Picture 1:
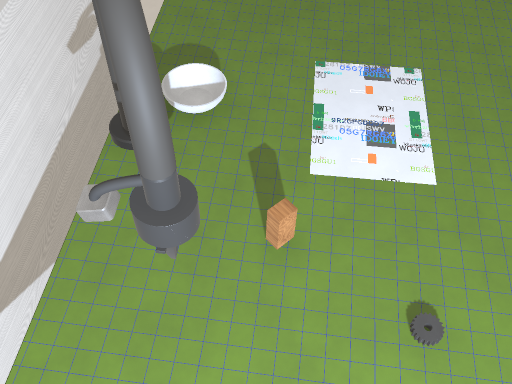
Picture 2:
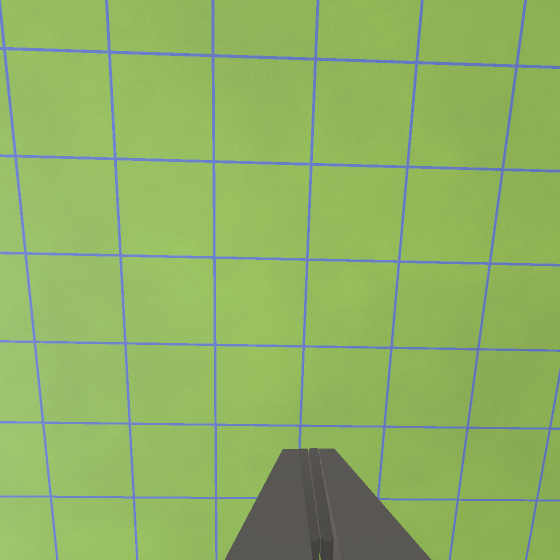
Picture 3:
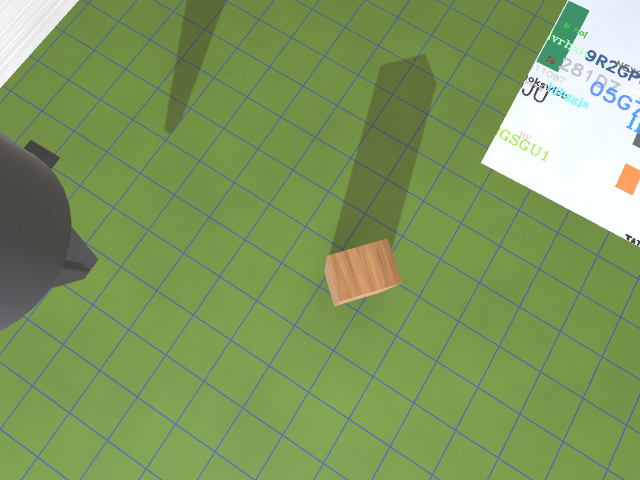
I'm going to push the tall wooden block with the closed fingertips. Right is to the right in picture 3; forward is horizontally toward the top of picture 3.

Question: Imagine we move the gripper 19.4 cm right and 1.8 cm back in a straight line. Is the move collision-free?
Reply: No
